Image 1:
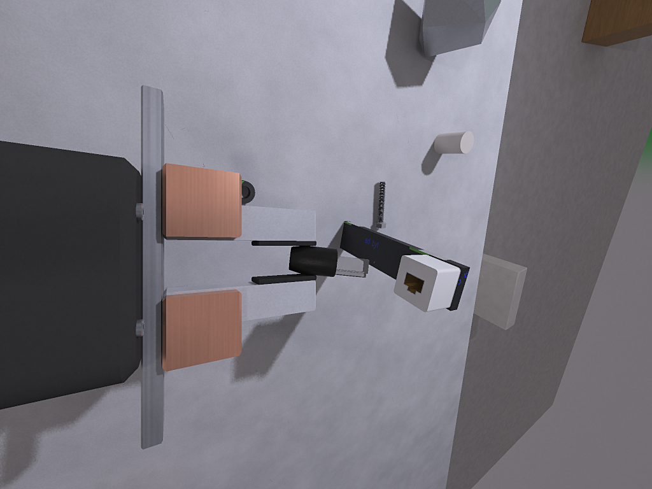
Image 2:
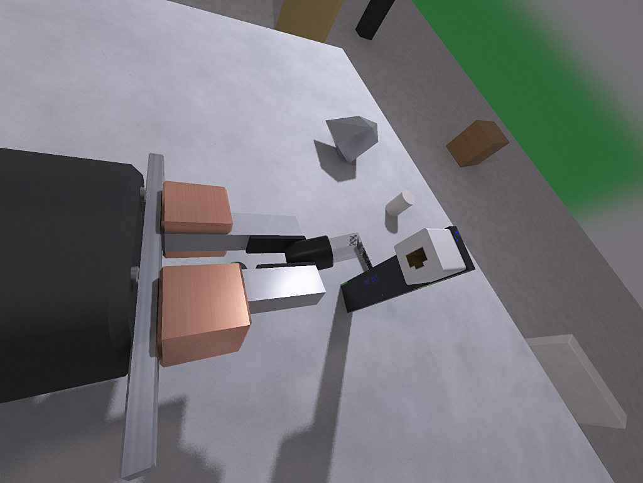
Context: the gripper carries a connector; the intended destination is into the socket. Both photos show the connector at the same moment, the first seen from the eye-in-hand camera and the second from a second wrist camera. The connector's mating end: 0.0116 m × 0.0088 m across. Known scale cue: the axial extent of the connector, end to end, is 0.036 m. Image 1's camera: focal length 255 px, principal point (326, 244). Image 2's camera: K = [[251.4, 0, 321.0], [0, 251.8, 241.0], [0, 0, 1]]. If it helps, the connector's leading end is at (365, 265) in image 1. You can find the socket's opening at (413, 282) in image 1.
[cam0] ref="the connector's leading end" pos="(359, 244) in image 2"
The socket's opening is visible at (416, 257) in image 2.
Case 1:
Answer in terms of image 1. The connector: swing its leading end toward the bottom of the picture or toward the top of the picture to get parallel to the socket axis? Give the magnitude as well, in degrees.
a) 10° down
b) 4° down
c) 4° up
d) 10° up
d
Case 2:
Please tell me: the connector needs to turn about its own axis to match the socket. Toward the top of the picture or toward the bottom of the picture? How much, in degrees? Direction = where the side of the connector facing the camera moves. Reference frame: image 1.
17° down
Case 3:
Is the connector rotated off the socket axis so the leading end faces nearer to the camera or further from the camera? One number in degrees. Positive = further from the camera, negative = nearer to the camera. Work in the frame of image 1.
-25
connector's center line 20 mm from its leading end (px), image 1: (324, 261)
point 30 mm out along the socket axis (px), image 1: (371, 287)
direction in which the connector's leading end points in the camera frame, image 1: [0.99, 0.11, 0.07]
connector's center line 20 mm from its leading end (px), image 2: (320, 253)
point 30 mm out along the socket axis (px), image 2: (373, 259)
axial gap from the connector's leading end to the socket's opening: 32.4 mm
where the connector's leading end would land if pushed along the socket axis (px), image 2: (405, 244)
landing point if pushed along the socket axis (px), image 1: (412, 263)
